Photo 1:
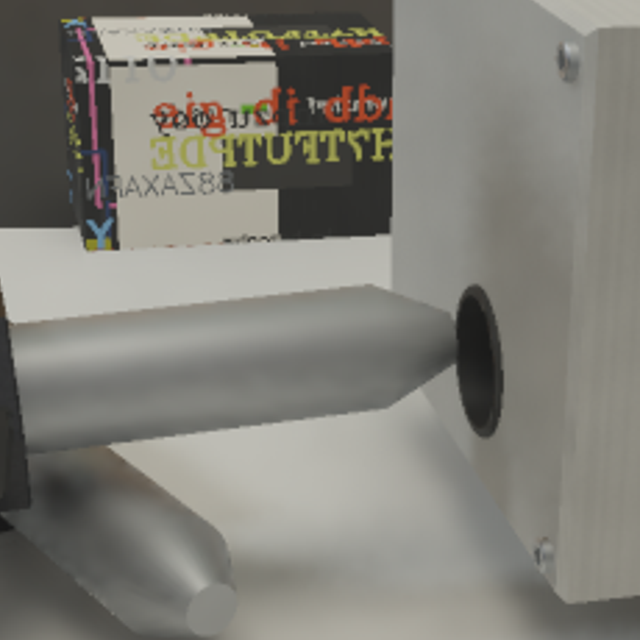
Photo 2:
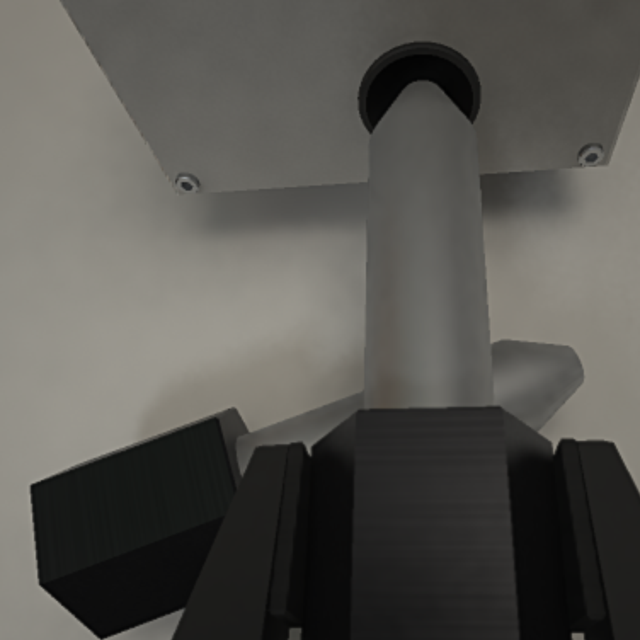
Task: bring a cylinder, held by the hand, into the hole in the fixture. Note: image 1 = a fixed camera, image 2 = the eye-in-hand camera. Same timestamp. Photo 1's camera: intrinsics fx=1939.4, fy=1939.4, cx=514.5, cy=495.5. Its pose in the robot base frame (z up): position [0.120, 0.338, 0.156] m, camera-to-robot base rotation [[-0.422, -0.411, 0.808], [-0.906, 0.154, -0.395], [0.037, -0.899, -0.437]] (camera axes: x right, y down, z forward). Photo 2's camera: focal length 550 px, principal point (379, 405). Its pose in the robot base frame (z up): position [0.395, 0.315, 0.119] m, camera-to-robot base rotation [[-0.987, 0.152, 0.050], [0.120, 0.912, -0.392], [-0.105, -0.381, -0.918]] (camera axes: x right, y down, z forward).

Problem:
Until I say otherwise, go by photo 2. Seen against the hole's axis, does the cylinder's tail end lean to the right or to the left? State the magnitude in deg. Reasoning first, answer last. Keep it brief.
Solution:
Tip at (421, 100)
50 mm back along its center line: (426, 335)
If it were straight, that would be at (425, 328)
The difference has a component of 1.0 px to the right
At about 6.36 px/mm, that's 1.0 / 6.36 = 0.2 mm
Its tail end leans asin(0.2 / 50) = 0° that way
=> 0 degrees
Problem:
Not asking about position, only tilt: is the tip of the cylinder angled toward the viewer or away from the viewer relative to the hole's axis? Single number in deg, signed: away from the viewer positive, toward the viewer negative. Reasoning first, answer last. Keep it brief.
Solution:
Tip at (421, 100)
50 mm back along its center line: (426, 335)
If it were straight, that would be at (425, 328)
The difference has a component of 7.1 px away from the viewer
At about 3.2 px/mm, that's 7.1 / 3.2 = 2.2 mm
Its tail end leans asin(2.2 / 50) = 3° that way, so its tip points toward the viewer
=> -3
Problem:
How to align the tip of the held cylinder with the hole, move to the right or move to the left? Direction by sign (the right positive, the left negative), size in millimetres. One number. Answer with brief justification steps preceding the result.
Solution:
Tip at (421, 100), hole at (419, 106)
Gap along the axis ≈ 4.3 mm
Pushed straight in, it lands at (421, 84)
Its miss has a component of 2.4 px to the right
Scale that way ≈ 5.08 px/mm
Offset = 2.4 / 5.08 = 0.5 mm
=> -0.5
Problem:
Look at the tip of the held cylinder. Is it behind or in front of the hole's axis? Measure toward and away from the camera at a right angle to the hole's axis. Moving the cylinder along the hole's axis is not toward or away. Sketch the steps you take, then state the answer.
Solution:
Photo 2: tip at (421, 100), hole at (419, 106)
Photo 1: tip at (450, 338), hole at (474, 361)
Let g be the gap along the axis, d the offset away from photo 2's camera, and s the offset to the right in photo 2
s ≈ 0.5 mm
In photo 2 it looks -0.9 mm out along the axis: 0.63 g + 0.78 d = -0.9
In photo 1 it looks 3.5 mm out along the axis: 0.96 g + 0.11 d - 0.24 s = 3.5
Solving: g = 4.3 mm, d = -4.6 mm
=> in front
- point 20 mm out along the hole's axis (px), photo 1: (353, 371)
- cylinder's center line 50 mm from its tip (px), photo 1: (133, 376)
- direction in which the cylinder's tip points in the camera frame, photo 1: [0.96, -0.14, 0.26]
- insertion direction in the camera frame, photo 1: [0.95, -0.10, 0.28]
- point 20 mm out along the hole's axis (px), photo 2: (420, 182)
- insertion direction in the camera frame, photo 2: [0.02, -0.92, 0.38]
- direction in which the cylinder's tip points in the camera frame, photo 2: [0.01, -0.94, 0.34]
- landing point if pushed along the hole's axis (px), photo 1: (476, 336)
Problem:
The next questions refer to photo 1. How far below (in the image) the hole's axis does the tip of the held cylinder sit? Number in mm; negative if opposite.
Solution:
-4.1
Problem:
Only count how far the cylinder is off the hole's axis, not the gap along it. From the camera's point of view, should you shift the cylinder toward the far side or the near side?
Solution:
The far side
